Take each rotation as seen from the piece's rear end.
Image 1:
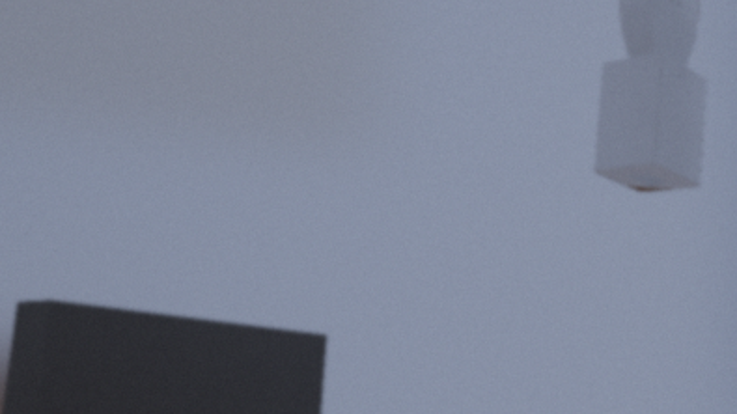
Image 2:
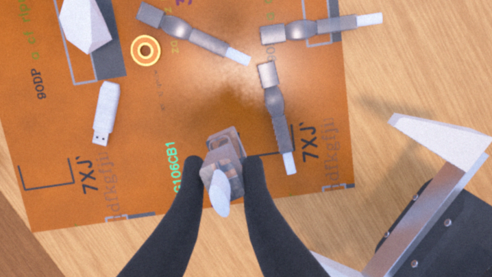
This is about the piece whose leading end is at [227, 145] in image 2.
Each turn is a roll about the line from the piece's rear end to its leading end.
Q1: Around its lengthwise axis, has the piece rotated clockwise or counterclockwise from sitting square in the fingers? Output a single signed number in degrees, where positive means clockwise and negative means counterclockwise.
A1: -24
